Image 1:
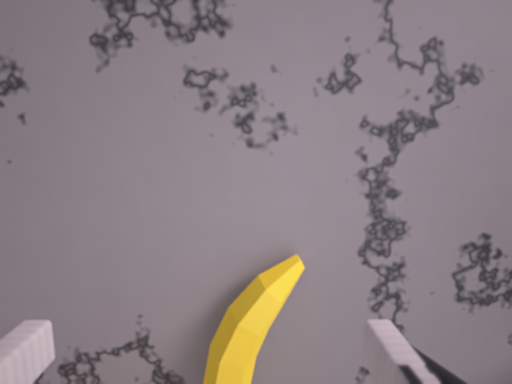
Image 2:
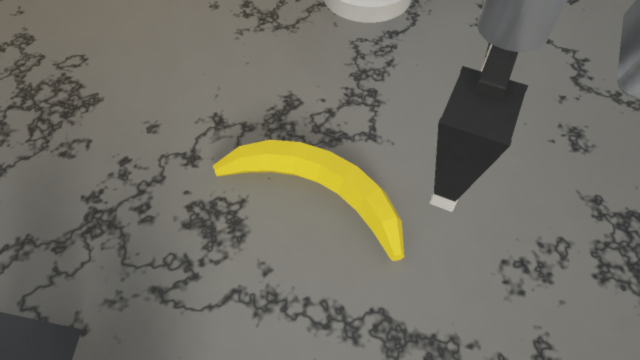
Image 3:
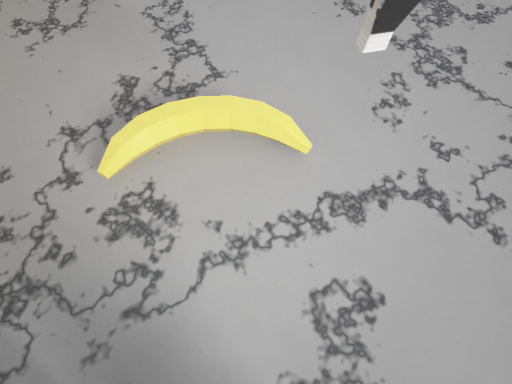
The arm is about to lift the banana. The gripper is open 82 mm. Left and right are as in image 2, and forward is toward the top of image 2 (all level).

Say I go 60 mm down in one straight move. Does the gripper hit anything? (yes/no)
no
